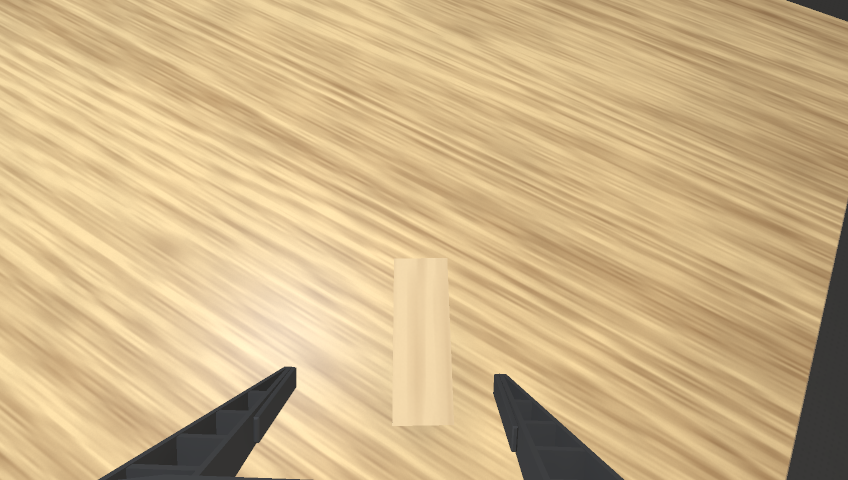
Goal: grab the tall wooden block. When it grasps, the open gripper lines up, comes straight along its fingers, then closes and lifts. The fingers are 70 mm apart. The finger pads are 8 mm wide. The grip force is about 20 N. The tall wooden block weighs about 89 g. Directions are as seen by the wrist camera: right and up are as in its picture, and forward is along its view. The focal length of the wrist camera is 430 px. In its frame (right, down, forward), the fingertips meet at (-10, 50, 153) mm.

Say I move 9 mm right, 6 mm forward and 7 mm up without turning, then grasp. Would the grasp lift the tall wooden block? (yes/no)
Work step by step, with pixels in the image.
Open fingertips: (326, 351) and (515, 358)
Their height above the table: 111 mm
Way in: clear.
The fingers overlap it by 5 mm from their tips.
Width at the pads: 21 mm
Once gripped, the pads press on it head-on.
Weight: about 89 g
Center of mass: (421, 357)
The pads can hold that.
Answer: yes
